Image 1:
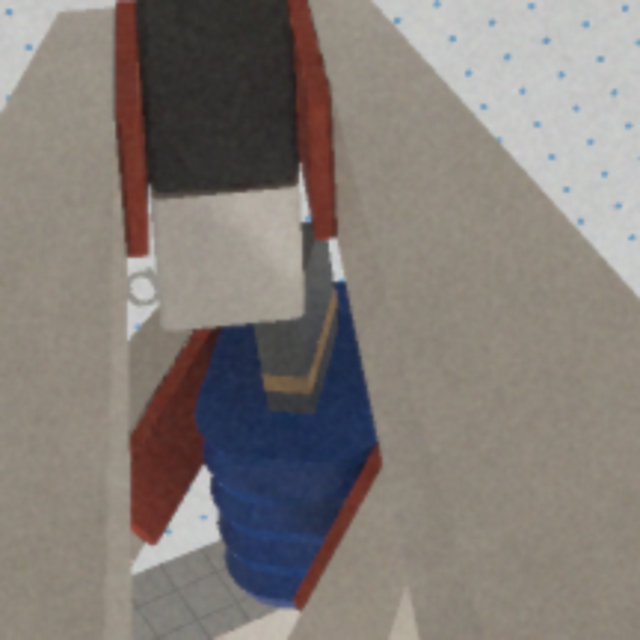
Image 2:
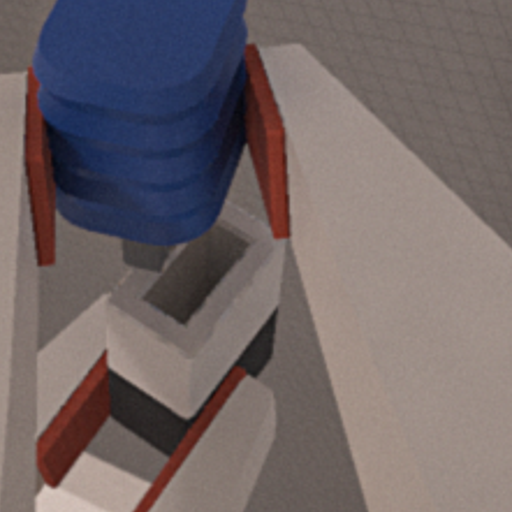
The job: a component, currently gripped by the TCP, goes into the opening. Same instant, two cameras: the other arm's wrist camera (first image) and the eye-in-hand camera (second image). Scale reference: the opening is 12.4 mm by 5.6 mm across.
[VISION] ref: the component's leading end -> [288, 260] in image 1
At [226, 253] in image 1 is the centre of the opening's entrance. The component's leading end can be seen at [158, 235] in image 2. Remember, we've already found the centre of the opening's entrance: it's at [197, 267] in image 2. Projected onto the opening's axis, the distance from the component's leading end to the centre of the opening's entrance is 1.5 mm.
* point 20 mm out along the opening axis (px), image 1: [237, 428]
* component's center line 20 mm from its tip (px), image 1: [314, 423]
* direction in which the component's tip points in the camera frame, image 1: [-0.10, -0.86, -0.51]
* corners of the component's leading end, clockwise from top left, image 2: [156, 198], [187, 205], [160, 273], [128, 266]
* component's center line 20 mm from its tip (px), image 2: [148, 108]
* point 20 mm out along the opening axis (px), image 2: [201, 157]
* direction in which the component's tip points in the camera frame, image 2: [0.02, 0.75, 0.66]
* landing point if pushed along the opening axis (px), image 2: [158, 242]
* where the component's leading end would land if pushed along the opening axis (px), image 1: [287, 246]
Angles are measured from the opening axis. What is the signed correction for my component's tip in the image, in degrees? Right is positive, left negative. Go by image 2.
-3°
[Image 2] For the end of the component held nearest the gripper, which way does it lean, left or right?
left
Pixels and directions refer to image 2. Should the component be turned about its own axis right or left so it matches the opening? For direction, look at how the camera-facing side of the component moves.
left
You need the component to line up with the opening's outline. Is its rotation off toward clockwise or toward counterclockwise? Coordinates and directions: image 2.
It's off toward counterclockwise.
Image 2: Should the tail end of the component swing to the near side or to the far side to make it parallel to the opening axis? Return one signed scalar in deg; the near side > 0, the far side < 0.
+5
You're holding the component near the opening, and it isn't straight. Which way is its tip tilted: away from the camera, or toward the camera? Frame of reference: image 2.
toward
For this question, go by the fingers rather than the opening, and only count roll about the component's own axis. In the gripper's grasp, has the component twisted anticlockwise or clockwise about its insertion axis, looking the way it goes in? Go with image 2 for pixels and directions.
Clockwise
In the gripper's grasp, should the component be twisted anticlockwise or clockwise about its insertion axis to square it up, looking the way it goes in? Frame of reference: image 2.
Anticlockwise
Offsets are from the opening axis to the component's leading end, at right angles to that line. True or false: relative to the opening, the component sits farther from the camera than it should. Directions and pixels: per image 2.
True
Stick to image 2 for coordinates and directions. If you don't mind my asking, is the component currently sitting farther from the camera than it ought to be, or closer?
farther
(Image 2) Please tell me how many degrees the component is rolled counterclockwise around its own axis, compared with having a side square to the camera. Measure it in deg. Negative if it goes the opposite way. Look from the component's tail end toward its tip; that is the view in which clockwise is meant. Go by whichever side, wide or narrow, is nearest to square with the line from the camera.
-22
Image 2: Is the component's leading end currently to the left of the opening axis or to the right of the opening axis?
left
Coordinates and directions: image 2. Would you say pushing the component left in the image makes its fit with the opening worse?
Yes
